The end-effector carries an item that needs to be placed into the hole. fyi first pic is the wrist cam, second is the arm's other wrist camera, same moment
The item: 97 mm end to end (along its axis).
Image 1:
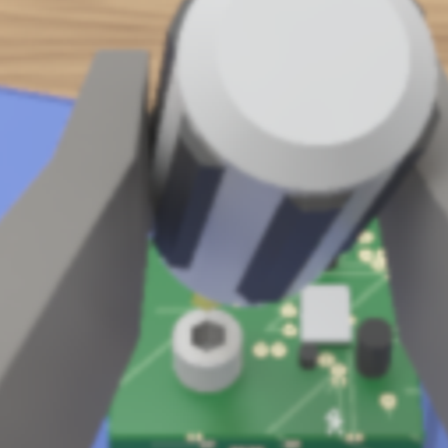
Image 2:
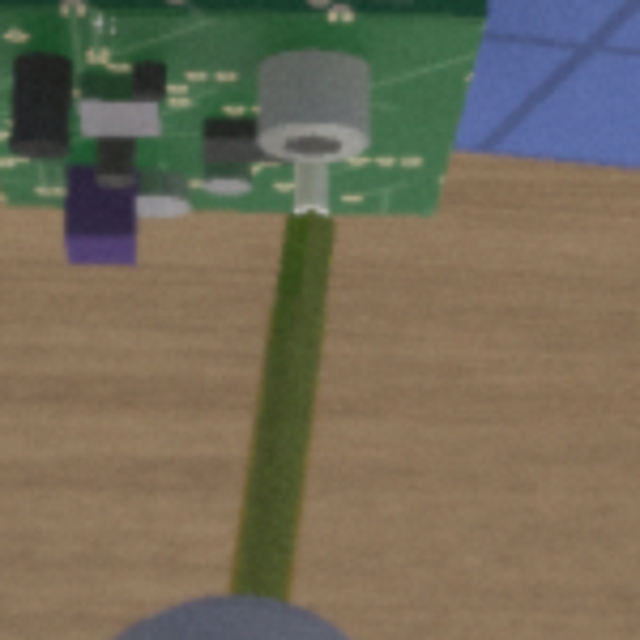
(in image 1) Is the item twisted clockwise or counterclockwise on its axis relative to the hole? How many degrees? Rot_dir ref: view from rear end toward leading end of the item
Hard to tell from this view: probably between 19 deg clockwise and 10 deg counterclockwise. I'd look again from closer, or from another side.
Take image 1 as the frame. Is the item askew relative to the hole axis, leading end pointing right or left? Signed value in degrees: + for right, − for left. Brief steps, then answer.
Leading end at (207, 295)
50 mm back along its center line: (248, 200)
If it were straight, that would be at (202, 46)
The difference has a component of 42.1 px right
At about 8.79 px/mm, that's 42.1 / 8.79 = 4.8 mm
Its rear end leans asin(4.8 / 50) = 6° that way, so its leading end points left
=> -6
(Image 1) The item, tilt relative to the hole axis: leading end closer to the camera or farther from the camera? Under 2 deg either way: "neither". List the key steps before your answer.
Leading end at (207, 295)
50 mm back along its center line: (248, 200)
If it were straight, that would be at (202, 46)
The difference has a component of 130.0 px closer to the camera
At about 6.6 px/mm, that's 130.0 / 6.6 = 19.7 mm
Its rear end leans asin(19.7 / 50) = 23° that way, so its leading end points farther from the camera
=> farther
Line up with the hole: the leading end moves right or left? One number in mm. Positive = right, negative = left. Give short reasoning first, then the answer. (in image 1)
Leading end at (207, 295), hole at (207, 335)
Gap along the axis ≈ 6.5 mm
Pushed straight in, it lands at (207, 321)
Its miss has a component of 0.5 px right
Scale that way ≈ 7.05 px/mm
Offset = 0.5 / 7.05 = 0.1 mm
=> -0.1
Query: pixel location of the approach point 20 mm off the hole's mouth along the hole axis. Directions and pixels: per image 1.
(205, 250)
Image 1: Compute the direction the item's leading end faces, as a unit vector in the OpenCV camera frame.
[-0.11, 0.33, 0.94]
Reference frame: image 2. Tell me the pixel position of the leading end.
(311, 224)
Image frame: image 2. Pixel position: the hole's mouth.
(313, 145)
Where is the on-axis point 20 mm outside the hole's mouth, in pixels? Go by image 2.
(309, 369)
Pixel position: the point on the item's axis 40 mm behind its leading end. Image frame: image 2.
(256, 613)
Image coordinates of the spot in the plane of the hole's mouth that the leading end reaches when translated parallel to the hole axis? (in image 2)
(312, 154)
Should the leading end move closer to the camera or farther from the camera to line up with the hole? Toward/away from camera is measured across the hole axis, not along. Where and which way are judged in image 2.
closer
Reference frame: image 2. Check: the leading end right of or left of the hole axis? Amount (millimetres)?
left, 0.1 mm
